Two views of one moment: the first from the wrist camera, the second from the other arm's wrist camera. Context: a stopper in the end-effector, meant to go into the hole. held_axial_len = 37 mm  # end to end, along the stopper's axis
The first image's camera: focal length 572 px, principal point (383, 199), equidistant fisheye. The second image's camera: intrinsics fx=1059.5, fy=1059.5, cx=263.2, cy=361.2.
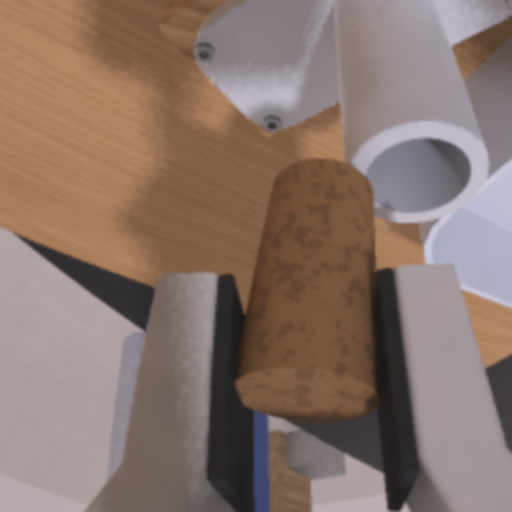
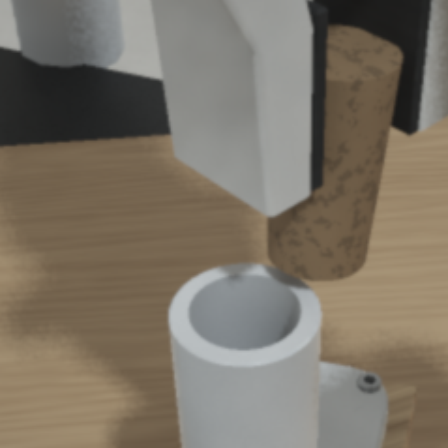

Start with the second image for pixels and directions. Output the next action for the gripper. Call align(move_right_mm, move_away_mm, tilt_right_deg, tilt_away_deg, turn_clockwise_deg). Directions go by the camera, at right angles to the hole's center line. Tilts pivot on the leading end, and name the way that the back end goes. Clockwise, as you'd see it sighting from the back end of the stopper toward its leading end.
align(-12.2, -11.7, -4, -4, 0)
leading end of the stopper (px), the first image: (322, 194)
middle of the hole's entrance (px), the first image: (418, 178)
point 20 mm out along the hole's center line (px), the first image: (436, 271)
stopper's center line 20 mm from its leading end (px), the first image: (313, 294)
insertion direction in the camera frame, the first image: [-0.10, -0.74, 0.66]
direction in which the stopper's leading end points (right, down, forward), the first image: [0.00, -0.75, 0.66]
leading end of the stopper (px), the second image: (316, 252)
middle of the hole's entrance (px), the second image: (244, 310)
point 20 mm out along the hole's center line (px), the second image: (241, 214)
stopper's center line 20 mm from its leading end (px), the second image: (327, 149)
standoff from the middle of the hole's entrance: 3.1 mm
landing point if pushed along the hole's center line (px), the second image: (316, 265)
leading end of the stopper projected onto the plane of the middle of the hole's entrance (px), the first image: (322, 181)
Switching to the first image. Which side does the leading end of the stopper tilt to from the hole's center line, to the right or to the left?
right
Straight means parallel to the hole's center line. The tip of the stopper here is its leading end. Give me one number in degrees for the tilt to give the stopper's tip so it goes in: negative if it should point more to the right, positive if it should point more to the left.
+6°
